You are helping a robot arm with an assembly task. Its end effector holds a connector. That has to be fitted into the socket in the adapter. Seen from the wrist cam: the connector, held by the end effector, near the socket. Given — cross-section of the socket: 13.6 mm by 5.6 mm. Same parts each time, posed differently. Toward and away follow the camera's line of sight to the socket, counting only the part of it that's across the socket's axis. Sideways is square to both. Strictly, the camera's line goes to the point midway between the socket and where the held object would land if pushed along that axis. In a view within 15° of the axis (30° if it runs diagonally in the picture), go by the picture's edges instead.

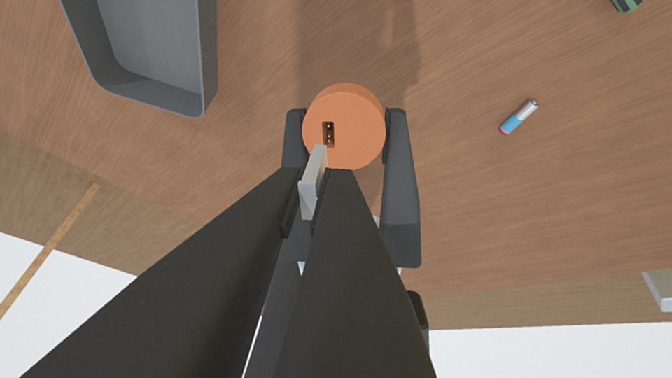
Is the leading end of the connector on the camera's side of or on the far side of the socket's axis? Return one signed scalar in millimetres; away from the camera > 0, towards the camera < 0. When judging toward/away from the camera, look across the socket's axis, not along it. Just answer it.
0.0
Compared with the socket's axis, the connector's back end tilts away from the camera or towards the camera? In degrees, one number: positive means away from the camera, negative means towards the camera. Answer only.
0
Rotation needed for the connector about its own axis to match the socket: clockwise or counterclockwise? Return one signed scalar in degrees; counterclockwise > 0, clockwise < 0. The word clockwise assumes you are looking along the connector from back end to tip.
0
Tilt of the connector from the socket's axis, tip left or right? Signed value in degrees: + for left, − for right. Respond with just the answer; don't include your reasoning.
0
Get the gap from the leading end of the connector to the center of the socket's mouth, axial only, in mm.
23.2

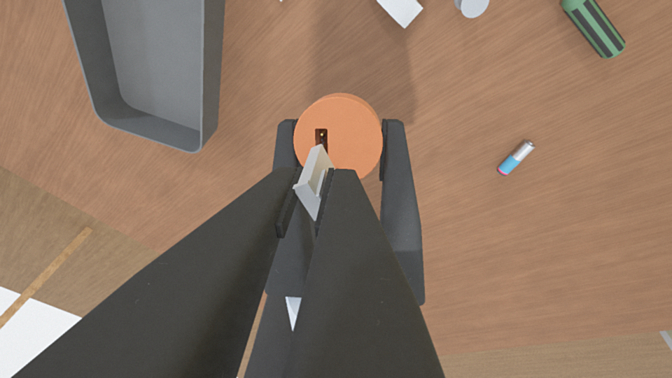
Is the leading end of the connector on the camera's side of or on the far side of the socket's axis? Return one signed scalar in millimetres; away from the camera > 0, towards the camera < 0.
1.4
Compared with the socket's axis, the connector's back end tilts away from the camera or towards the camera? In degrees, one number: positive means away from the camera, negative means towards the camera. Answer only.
9
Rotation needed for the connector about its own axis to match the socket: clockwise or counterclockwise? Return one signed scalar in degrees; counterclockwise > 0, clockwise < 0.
-25
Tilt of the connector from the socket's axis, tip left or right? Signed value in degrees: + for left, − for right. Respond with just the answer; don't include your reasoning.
5
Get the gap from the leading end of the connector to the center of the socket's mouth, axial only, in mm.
12.1

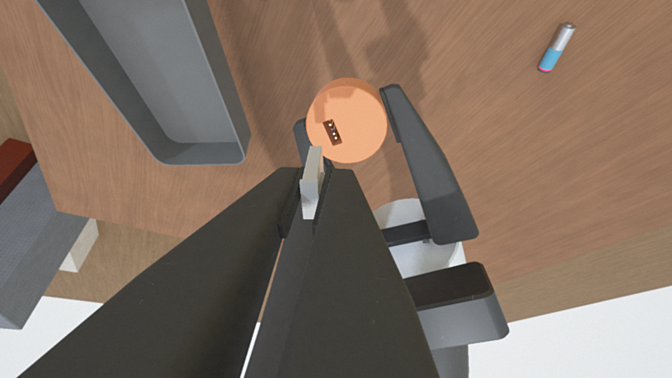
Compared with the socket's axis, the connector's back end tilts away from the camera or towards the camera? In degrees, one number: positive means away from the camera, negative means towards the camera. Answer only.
-4
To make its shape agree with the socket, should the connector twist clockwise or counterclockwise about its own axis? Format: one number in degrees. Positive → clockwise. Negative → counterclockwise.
-21
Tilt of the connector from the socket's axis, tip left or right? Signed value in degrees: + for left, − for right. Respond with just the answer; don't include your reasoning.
4
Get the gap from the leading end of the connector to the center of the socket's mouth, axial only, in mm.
29.7

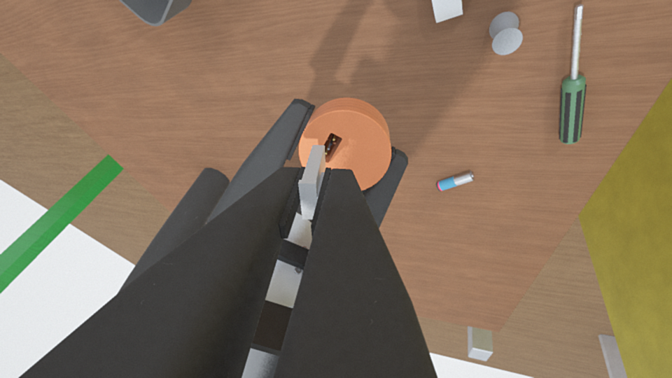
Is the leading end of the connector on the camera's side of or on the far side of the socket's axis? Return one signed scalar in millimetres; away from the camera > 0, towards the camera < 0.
2.8
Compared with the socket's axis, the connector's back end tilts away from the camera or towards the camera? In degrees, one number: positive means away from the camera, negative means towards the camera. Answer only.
-1
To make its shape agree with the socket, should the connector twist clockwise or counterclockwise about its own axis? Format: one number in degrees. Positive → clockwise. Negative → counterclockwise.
29
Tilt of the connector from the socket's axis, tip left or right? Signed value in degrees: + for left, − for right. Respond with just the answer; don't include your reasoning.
2
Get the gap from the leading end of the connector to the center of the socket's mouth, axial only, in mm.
6.2

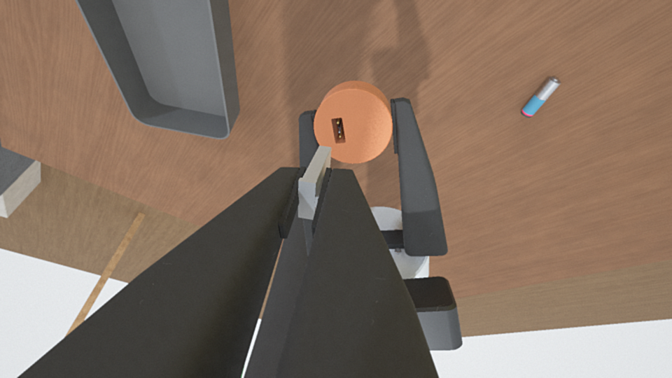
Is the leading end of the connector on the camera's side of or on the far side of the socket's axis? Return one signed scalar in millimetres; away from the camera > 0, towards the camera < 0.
-0.5
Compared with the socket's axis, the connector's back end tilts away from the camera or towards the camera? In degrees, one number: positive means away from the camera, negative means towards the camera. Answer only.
-1
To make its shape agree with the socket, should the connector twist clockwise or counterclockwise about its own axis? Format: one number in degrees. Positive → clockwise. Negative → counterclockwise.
-14
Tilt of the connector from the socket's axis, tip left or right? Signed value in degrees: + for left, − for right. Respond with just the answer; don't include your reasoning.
-3
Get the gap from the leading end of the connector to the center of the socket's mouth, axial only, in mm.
34.0

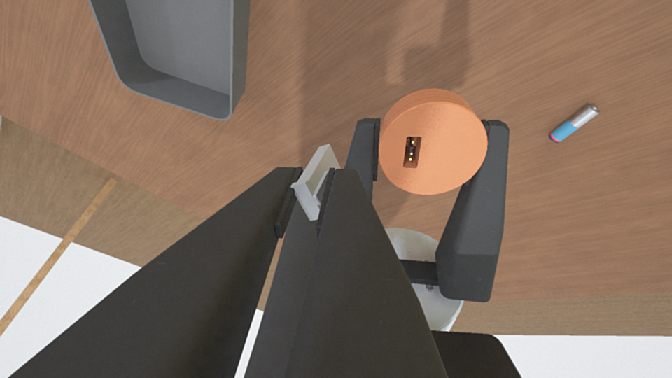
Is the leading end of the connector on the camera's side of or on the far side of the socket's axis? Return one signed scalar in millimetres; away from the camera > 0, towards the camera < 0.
5.2
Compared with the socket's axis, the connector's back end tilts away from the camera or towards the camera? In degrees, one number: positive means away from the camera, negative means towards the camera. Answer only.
1
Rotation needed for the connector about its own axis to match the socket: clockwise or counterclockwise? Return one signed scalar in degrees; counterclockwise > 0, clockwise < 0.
-22
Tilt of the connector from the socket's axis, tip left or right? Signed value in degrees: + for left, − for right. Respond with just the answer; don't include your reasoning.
-6
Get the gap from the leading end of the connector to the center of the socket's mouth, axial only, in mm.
0.7

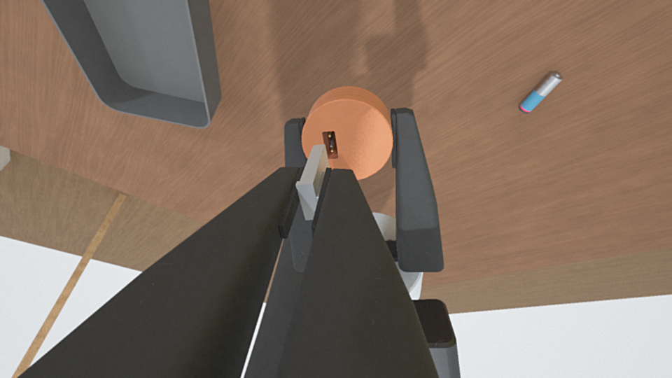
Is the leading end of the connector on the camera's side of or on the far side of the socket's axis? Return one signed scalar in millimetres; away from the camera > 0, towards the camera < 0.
0.8
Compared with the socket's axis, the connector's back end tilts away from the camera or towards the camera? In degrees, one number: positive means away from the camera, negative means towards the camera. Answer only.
-2
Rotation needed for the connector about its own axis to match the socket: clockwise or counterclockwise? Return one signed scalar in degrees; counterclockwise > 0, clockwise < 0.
-2
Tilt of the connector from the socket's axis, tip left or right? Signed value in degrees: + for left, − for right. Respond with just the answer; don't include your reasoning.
-1
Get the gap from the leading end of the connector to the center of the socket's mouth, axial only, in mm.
10.9

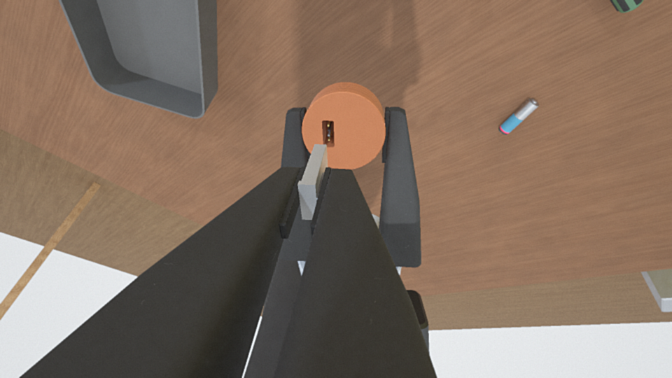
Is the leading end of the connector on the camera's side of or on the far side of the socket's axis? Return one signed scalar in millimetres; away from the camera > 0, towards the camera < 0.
0.1
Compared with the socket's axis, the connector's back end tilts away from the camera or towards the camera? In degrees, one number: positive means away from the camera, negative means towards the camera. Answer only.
0
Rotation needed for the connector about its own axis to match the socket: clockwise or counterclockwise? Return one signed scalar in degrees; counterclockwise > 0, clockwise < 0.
0
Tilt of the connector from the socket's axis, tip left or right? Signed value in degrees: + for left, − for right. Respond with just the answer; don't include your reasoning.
0
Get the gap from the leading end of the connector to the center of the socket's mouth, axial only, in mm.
23.6
